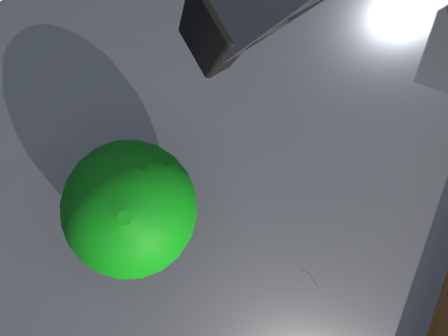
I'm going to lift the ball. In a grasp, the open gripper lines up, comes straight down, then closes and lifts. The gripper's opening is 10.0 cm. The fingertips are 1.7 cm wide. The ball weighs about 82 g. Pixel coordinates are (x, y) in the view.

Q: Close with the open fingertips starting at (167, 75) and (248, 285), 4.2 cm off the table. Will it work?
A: No.
